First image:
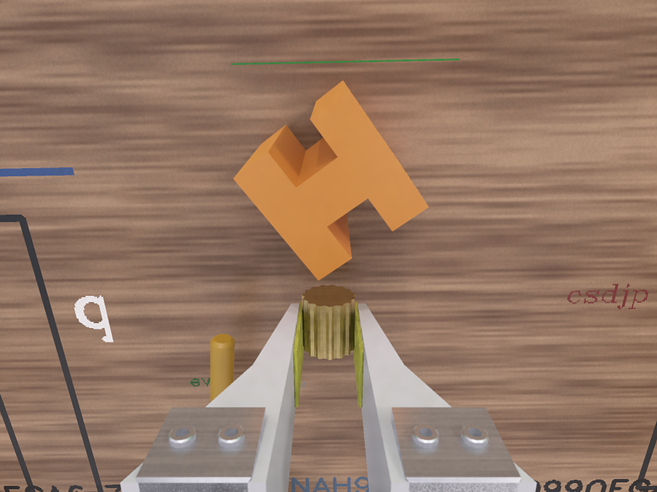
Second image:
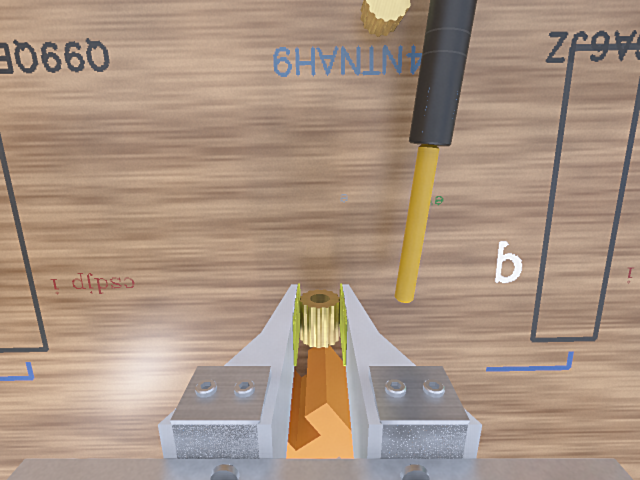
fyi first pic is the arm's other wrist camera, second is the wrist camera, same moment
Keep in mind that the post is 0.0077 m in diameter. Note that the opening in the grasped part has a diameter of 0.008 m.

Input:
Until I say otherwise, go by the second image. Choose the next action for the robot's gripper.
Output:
Tilt the grasped part's tail end 5 degrees left and 5 degrees to the near side, pivoting on its leading end. Shift the grasped part 33.5 mm right and 7.5 mm to the far side. Then push it straight on.
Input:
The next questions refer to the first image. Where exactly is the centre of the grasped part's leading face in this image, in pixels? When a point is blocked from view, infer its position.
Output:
(328, 345)
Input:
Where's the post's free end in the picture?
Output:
(222, 338)
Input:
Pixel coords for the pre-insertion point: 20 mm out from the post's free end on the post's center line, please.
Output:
(223, 283)
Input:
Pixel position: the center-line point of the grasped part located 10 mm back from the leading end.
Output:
(328, 317)
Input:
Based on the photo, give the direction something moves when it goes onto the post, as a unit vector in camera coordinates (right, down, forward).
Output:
[-0.10, 0.92, 0.38]
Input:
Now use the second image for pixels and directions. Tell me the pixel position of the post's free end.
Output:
(403, 300)
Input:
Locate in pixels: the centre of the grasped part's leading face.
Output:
(319, 298)
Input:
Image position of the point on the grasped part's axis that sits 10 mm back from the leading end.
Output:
(319, 320)
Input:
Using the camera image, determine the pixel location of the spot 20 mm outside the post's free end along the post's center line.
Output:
(396, 343)
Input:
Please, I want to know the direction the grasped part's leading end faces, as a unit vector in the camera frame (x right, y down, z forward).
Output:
[0.00, -0.95, -0.31]
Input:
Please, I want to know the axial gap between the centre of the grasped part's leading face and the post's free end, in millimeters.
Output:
1.8
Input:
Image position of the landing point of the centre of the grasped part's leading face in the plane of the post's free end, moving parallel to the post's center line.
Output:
(320, 294)
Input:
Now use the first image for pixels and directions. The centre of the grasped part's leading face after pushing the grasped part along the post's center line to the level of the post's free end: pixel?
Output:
(328, 350)
